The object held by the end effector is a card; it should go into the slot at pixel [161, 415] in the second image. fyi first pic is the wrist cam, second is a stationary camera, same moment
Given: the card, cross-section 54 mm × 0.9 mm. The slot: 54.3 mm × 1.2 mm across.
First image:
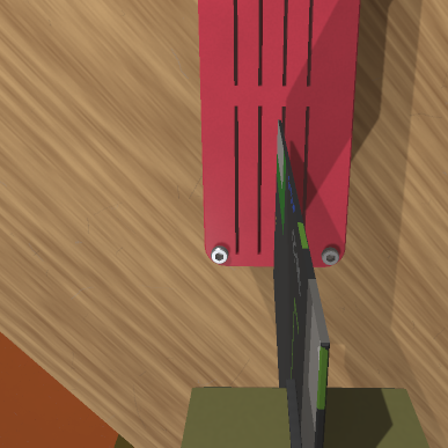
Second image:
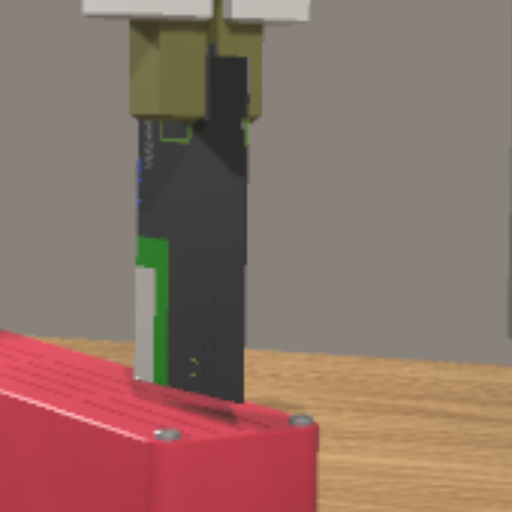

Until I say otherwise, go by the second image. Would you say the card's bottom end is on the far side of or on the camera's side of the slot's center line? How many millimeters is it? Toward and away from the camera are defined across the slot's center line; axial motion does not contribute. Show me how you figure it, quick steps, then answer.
The second image: tip at [187, 391], slot at [161, 415]
The first image: tip at [276, 200], slot at [259, 183]
Let g be the gap along the axis, d the offset away from the second image's camera, and s the offset to the right in the second image
s ≈ 6.4 mm
In the second image it looks 6.2 mm out along the axis: 0.98 g + 0.18 d = 6.2
In the first image it looks 4.9 mm out along the axis: 0.43 g - 0.8 d + 0.43 s = 4.9
Solving: g = 6.2 mm, d = 0.7 mm
Final answer: far side, 0.7 mm
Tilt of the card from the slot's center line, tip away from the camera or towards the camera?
towards
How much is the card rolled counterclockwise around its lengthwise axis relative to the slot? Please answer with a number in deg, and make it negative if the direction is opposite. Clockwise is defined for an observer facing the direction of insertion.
-1
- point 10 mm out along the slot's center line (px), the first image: [258, 197]
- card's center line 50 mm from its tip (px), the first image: [287, 313]
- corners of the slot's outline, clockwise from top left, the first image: [258, 109], [261, 109], [260, 252], [257, 252]
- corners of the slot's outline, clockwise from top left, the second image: [109, 399], [113, 399], [216, 432], [212, 432]
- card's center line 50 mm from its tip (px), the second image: [190, 197]
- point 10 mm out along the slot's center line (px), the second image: [162, 376]
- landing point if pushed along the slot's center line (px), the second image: [186, 415]
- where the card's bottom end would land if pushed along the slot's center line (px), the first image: [276, 191]
